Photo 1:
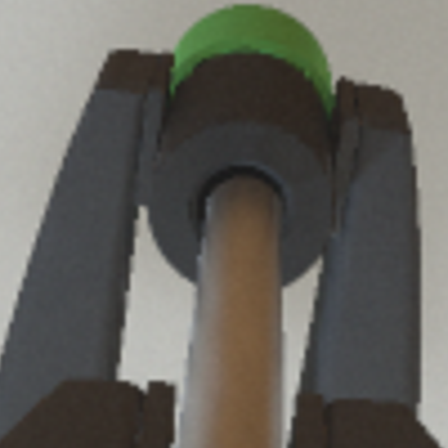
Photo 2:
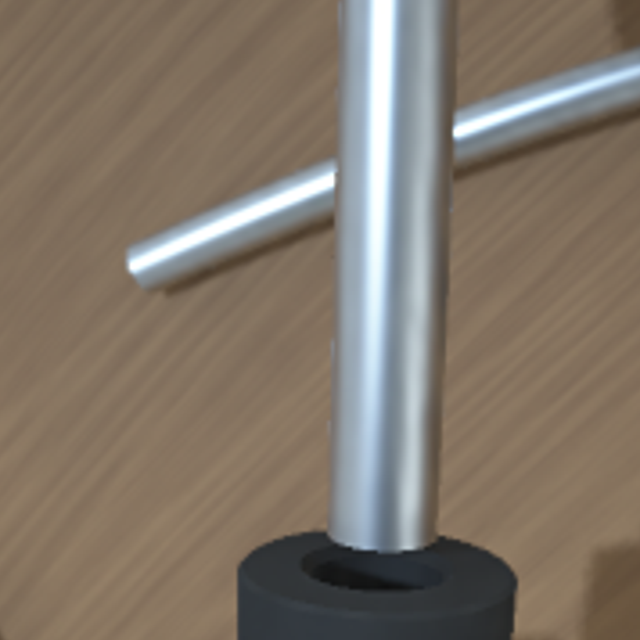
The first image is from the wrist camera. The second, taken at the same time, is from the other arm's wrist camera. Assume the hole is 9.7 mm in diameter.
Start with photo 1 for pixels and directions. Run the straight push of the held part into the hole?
Yes. It's lined up and straight, so slide it straight in.
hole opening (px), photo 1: (241, 210)
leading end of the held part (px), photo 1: (243, 212)
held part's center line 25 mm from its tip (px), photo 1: (238, 302)
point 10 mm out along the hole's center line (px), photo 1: (239, 242)
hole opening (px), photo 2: (377, 565)
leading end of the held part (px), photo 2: (382, 534)
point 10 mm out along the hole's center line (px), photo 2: (383, 429)
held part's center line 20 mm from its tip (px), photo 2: (391, 255)
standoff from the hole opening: 2 mm
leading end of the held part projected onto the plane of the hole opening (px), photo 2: (381, 563)
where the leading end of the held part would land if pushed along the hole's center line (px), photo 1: (244, 205)
